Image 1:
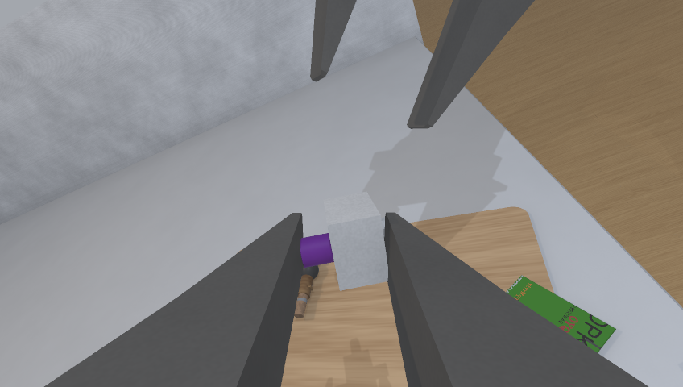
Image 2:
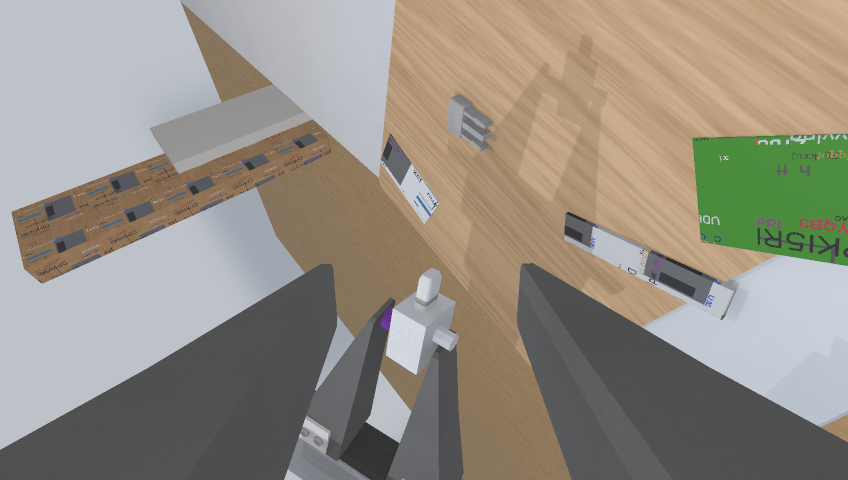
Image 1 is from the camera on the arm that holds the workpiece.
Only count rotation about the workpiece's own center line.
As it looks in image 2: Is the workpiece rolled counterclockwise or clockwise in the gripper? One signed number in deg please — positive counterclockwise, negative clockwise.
-9.2
